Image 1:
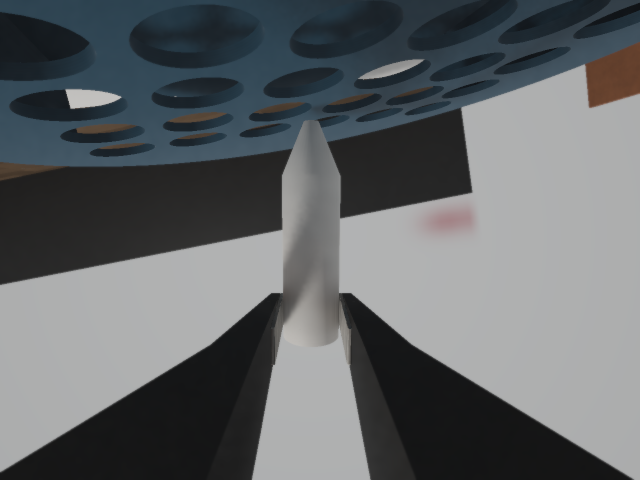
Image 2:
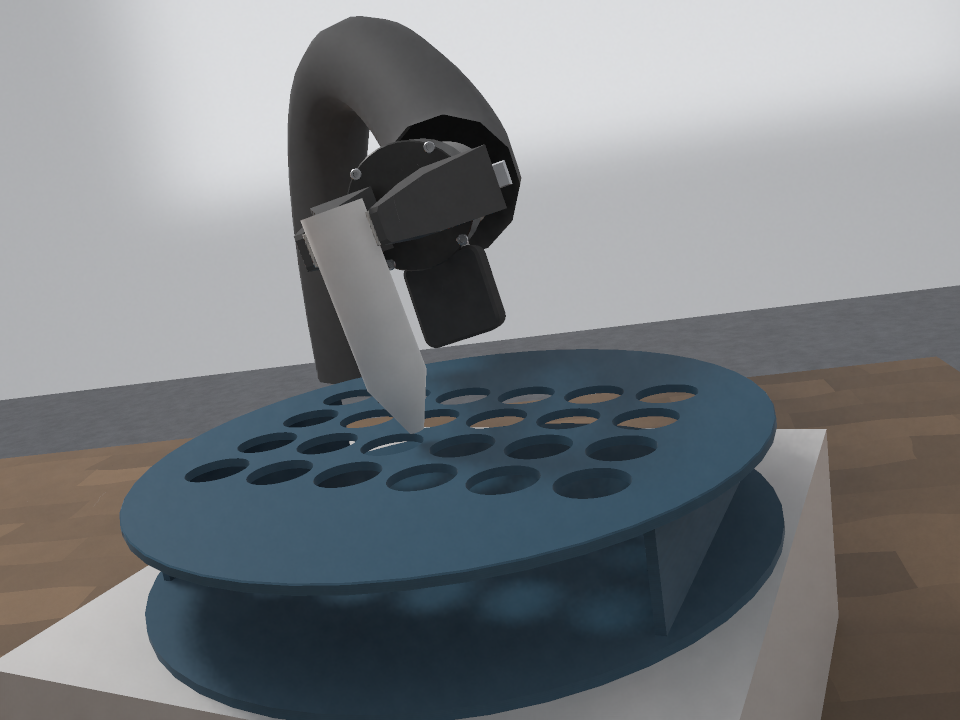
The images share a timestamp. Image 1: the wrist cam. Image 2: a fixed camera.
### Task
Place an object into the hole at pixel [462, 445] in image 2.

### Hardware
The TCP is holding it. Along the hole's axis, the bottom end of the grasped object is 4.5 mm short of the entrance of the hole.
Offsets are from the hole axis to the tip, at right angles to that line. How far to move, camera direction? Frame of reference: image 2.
9.9 mm toward the camera.
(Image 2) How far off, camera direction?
9.9 mm too far from the camera.
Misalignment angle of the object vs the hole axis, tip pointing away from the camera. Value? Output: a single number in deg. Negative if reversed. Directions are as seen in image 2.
-2
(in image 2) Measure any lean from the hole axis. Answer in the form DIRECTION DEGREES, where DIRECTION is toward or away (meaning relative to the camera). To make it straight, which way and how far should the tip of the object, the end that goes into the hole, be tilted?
away 2
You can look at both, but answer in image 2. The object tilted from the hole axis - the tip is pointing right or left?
right
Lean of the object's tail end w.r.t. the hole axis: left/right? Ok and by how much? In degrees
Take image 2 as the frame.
left, 11°
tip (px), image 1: (311, 121)
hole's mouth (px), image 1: (351, 103)
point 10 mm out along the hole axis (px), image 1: (356, 132)
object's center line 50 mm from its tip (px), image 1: (311, 264)
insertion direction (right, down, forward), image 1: [-0.19, -0.97, -0.13]
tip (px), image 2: (416, 430)
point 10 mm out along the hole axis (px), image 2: (457, 415)
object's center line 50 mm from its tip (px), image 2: (362, 288)
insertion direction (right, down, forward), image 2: [0.15, 0.96, 0.22]
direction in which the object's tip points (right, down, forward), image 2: [0.33, 0.92, 0.20]
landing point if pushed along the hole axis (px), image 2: (418, 443)
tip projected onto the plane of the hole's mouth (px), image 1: (308, 108)
